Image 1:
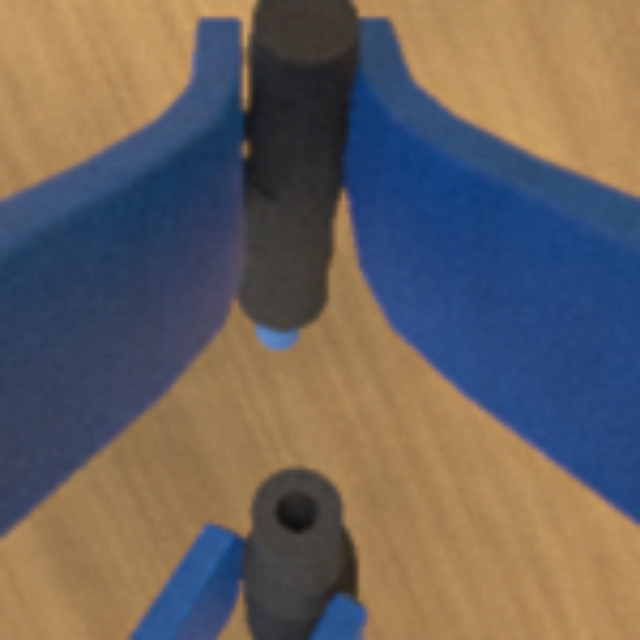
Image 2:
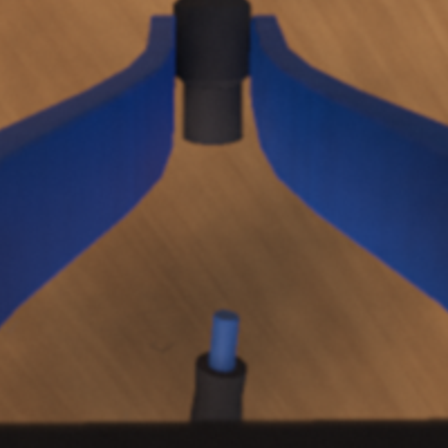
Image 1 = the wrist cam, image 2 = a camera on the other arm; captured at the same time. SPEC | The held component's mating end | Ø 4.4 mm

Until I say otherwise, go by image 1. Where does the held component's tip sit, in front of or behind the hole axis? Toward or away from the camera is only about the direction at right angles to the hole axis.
behind
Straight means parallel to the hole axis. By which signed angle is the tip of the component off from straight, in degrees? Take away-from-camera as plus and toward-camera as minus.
+6°
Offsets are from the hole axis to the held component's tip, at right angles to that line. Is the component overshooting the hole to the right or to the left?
left
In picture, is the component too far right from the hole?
No
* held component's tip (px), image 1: [278, 329]
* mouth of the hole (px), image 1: [297, 511]
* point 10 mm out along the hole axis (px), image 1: [295, 462]
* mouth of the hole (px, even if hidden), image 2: [213, 136]
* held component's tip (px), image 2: [226, 315]
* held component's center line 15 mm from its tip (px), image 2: [217, 407]
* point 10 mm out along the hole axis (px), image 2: [213, 196]
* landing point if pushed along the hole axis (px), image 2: [225, 134]
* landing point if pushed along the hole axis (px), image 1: [286, 492]
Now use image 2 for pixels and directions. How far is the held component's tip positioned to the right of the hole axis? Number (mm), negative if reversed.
2
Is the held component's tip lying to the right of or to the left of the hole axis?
right
